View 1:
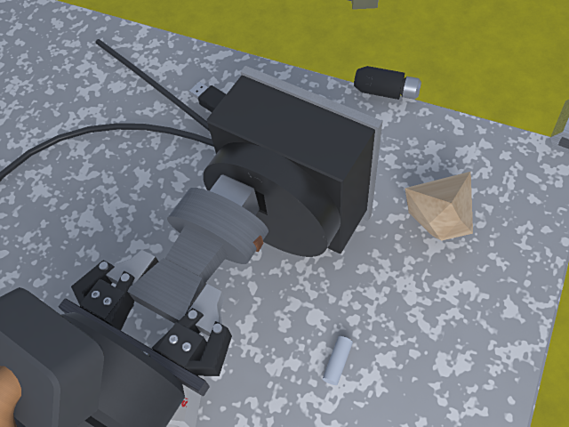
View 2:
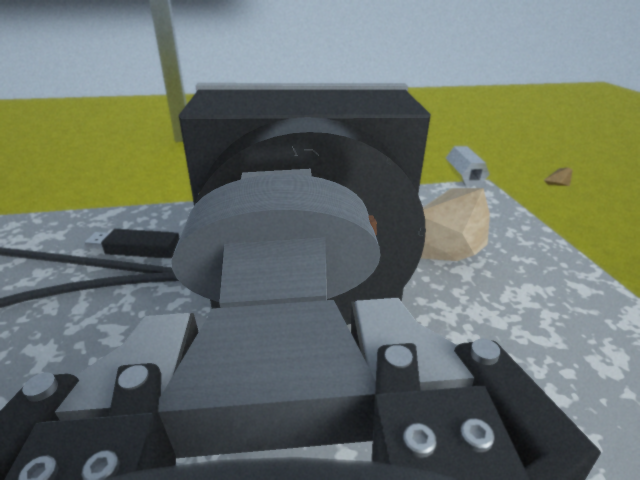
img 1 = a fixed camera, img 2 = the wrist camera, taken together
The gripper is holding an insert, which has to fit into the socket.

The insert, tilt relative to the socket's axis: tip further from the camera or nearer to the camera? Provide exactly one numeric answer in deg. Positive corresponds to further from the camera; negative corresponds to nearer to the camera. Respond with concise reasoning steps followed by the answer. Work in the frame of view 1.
Tip at (241, 191)
50 mm back along its center line: (192, 260)
If it were straight, that would be at (192, 260)
The difference has a component of 0.0 px nearer to the camera
At about 0.49 px/mm, that's 0.0 / 0.49 = 0.0 mm
Its rear end leans asin(0.0 / 50) = 0° that way
Answer: 0
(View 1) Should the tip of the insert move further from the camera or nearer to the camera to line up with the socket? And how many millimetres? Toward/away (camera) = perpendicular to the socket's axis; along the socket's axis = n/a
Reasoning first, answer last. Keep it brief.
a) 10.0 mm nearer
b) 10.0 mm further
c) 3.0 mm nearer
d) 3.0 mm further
View 1: tip at (241, 191), socket at (248, 197)
View 2: tip at (279, 199), socket at (283, 222)
Let g be the gap along the axis, d the offset away from view 1's camera, and s the offset to the right in view 1
s ≈ -5.2 mm
In view 1 it looks -0.4 mm out along the axis: 0.92 g + 0.39 d = -0.4
In view 2 it looks -7.8 mm out along the axis: 0.51 g + 0.81 d + 0.31 s = -7.8
Solving: g = 3.8 mm, d = -10.0 mm
Answer: b
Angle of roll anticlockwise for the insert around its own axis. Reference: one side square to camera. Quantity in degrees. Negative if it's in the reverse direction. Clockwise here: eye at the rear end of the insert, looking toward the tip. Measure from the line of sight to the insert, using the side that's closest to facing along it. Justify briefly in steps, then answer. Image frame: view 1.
Across its tip, its midline runs from (226, 184) to (256, 198)
Square to the camera, that would run from (226, 180) to (256, 201)
So it's rolled about 27° anticlockwise
Answer: 27
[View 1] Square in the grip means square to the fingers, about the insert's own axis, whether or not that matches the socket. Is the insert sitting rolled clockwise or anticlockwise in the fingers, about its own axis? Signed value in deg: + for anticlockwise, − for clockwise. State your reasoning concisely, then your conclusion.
Across its tip, its midline runs from (226, 184) to (256, 198)
Square in the fingers, that would run from (226, 184) to (256, 198)
So it's rolled about 0°
Answer: 0
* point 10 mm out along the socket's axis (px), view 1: (239, 209)
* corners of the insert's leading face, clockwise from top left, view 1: (223, 174), (253, 188), (259, 207), (229, 194)
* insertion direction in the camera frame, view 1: [0.50, -0.77, 0.39]
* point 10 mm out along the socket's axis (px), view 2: (282, 237)
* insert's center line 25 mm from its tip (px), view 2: (278, 239)
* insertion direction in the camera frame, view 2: [-0.07, -0.54, 0.84]
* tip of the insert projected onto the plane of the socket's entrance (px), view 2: (279, 194)
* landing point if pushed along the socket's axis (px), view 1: (245, 186)
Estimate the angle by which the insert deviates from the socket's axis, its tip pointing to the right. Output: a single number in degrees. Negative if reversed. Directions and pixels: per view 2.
0
